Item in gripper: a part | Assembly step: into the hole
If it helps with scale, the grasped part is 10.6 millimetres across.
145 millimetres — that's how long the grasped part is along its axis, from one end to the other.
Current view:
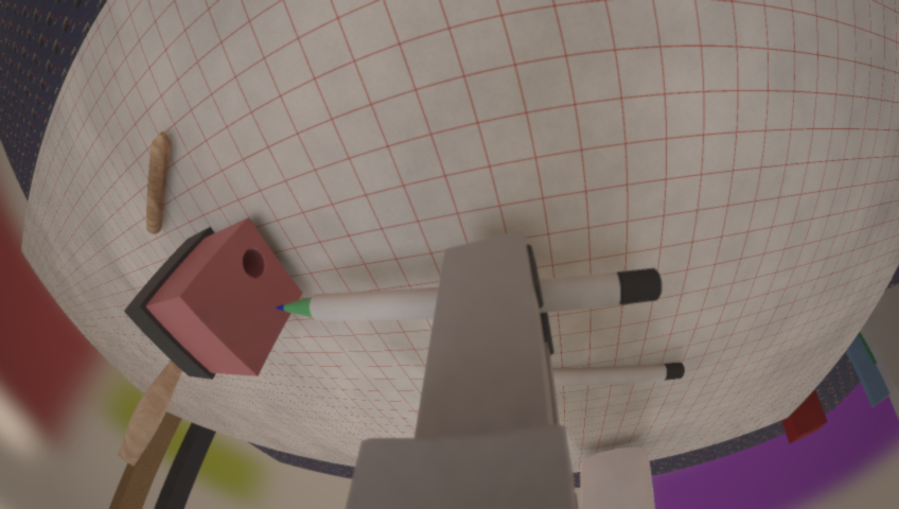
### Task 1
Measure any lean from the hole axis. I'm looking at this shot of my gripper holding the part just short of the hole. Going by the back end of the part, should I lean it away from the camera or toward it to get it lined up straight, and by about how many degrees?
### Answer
Toward the camera, 3°
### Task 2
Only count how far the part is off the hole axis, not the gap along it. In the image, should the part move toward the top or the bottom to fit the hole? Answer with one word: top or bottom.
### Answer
top
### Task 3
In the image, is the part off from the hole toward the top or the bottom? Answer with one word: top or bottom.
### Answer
bottom
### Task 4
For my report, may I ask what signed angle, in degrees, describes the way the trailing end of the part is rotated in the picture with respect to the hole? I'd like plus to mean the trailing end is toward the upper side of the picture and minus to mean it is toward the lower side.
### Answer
-6°
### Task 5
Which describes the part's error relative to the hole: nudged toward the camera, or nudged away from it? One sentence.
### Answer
It's nudged away from the camera.
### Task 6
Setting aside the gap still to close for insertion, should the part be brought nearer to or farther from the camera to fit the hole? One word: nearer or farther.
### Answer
nearer
